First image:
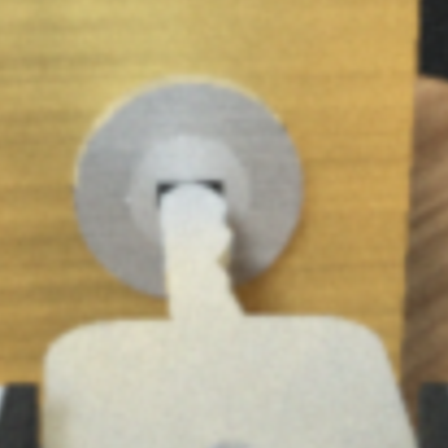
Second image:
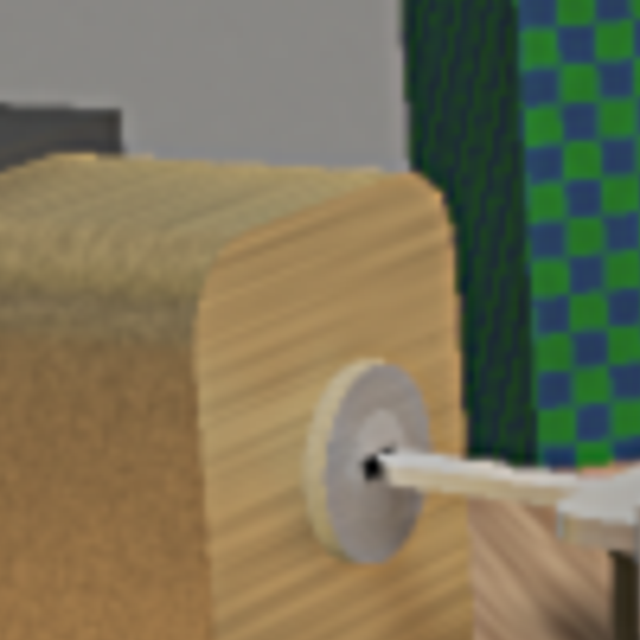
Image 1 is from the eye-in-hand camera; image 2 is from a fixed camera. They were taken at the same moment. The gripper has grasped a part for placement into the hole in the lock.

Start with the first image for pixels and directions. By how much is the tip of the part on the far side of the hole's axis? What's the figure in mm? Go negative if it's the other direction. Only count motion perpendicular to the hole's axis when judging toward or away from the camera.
+0.1
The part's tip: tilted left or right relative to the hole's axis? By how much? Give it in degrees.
3° right
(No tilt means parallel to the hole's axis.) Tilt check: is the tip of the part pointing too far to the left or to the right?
right
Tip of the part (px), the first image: (191, 195)
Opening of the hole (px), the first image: (189, 194)
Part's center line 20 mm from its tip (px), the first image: (203, 280)
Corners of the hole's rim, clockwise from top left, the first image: (155, 182), (223, 179), (223, 205), (156, 208)
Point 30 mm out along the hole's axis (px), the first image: (229, 322)
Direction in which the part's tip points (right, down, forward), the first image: [-0.10, -0.45, 0.89]
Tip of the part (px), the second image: (380, 464)
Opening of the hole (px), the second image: (378, 464)
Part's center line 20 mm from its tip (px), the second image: (523, 483)
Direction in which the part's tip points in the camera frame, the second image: [-0.80, -0.18, 0.57]
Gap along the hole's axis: 0.2 mm
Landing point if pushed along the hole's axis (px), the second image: (379, 464)
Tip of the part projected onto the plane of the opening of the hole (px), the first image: (191, 194)
